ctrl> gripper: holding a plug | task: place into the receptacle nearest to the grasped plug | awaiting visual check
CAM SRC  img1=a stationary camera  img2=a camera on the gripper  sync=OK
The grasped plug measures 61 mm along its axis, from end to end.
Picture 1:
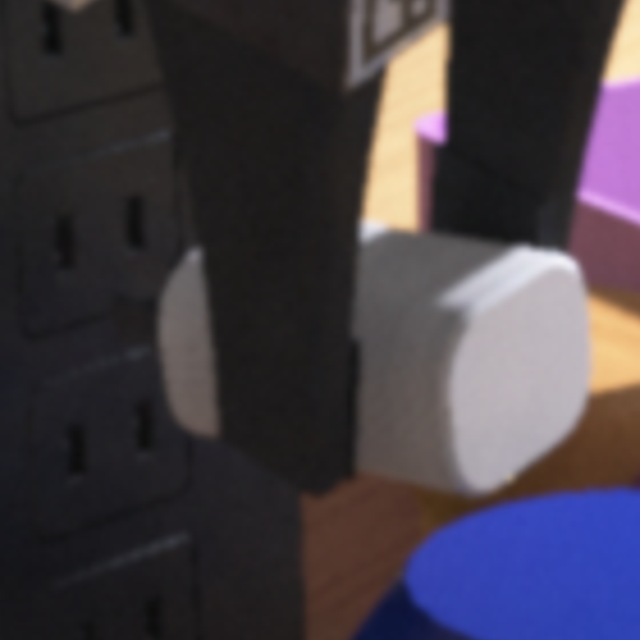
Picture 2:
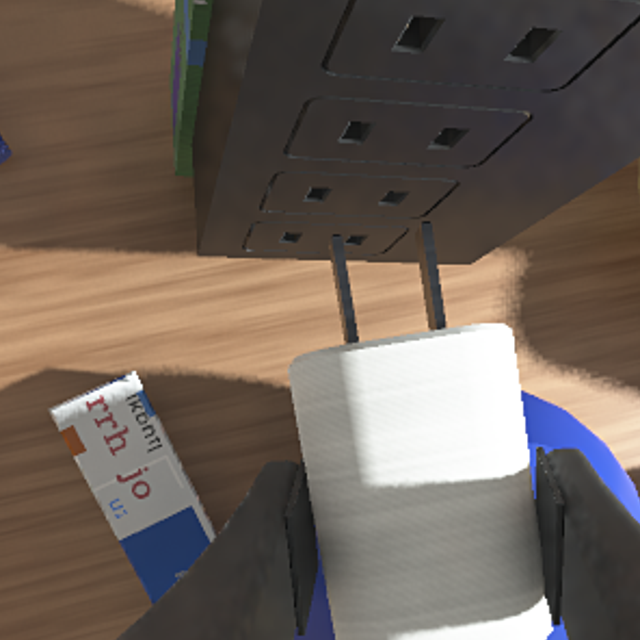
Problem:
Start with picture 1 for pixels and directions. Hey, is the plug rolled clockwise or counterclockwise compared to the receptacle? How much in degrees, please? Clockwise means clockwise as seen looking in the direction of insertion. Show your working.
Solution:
Across its tip, its midline runs from (141, 278) to (147, 321)
Matched to the receptacle, that would run from (143, 277) to (145, 322)
So it's rolled about 7° counterclockwise
=> counterclockwise, 7°

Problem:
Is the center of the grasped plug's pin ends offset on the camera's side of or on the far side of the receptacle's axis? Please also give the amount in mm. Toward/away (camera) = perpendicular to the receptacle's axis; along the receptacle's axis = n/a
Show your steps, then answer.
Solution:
Picture 1: tip at (144, 300), receptacle at (100, 234)
Picture 2: tip at (378, 232), receptacle at (402, 136)
Let g be the gap along the axis, d the offset away from picture 1's camera, and s the offset downward in picture 1
s ≈ 6.9 mm
In picture 1 it looks 8.0 mm out along the axis: 0.68 g + 0.73 d - 0.01 s = 8.0
In picture 2 it looks 12.1 mm out along the axis: 0.95 g + 0.2 d + 0.23 s = 12.1
Solving: g = 10.9 mm, d = 0.9 mm
=> far side, 0.9 mm

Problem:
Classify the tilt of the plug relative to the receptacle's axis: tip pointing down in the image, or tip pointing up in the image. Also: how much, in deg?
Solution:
down, 4°

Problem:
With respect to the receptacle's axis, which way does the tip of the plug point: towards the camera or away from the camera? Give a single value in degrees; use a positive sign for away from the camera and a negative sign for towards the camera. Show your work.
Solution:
Tip at (144, 300)
50 mm back along its center line: (450, 361)
If it were straight, that would be at (413, 377)
The difference has a component of 33.7 px away from the camera
At about 5.3 px/mm, that's 33.7 / 5.3 = 6.4 mm
Its back end leans asin(6.4 / 50) = 7° that way, so its tip points towards the camera
=> -7

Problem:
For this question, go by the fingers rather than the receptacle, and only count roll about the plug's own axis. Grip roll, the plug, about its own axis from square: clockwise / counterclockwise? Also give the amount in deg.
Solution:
clockwise, 9°
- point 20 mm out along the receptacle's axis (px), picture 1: (199, 261)
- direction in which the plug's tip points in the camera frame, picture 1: [-0.76, -0.20, 0.62]
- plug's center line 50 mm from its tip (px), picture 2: (432, 577)
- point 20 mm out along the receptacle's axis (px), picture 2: (405, 292)
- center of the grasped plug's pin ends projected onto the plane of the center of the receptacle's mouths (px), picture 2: (376, 151)
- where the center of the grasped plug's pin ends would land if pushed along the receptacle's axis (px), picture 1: (91, 284)

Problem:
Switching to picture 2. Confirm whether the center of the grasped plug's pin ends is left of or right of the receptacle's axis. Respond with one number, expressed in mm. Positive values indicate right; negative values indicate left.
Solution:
-3.6

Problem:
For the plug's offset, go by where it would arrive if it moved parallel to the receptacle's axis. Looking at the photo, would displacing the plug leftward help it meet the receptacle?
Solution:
No
